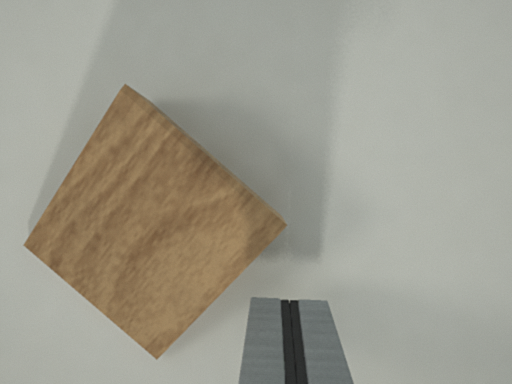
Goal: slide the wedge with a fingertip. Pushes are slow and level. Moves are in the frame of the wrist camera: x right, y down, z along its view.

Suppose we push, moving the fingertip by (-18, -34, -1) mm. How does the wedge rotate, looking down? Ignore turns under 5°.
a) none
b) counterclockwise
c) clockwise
b

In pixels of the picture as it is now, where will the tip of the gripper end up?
(223, 207)

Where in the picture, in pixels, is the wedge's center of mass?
(164, 213)

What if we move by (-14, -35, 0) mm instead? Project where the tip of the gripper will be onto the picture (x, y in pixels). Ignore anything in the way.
(239, 203)
